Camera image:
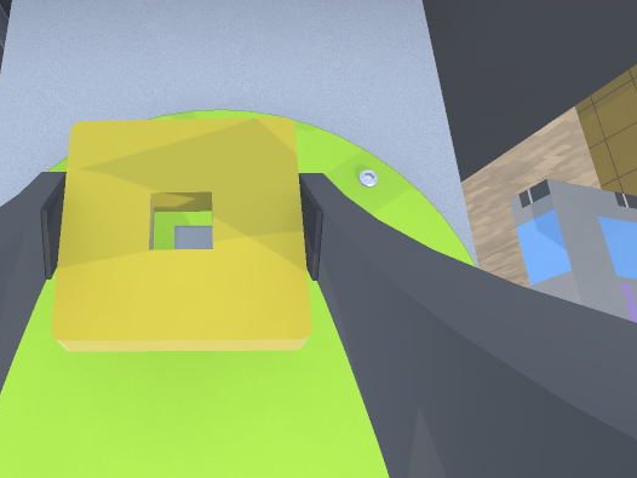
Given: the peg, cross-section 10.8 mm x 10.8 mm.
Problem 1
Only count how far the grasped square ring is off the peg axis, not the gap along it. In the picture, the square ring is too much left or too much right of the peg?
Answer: Too much left
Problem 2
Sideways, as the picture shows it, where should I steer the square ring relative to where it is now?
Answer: Further right
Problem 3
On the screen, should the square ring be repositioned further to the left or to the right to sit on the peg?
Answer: It should be repositioned further to the right.
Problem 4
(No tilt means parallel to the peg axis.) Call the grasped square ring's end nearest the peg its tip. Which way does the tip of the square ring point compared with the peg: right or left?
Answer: Right
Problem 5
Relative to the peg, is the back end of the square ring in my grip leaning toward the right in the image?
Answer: No
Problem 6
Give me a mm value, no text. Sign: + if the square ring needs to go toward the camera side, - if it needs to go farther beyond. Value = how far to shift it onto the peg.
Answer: 1.1
